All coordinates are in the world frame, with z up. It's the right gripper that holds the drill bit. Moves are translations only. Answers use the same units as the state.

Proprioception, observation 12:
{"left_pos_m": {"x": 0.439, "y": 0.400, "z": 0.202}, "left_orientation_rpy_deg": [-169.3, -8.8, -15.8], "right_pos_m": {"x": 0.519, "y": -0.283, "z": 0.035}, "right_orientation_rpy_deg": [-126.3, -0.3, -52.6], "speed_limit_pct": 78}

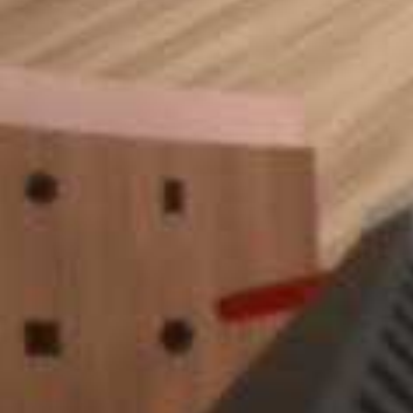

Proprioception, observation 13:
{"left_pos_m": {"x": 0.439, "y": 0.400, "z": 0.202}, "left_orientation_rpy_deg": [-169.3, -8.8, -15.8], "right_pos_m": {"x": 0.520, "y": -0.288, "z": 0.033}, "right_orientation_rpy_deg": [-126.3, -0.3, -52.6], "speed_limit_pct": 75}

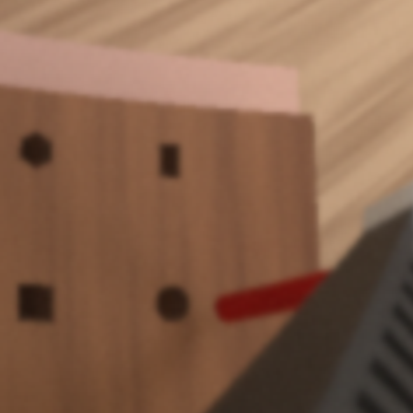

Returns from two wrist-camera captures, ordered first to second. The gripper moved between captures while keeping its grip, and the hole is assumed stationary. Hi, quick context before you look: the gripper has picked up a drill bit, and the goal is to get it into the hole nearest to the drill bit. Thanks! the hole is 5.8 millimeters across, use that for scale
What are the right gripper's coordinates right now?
{"x": 0.520, "y": -0.288, "z": 0.033}

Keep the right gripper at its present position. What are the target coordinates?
{"x": 0.520, "y": -0.288, "z": 0.033}
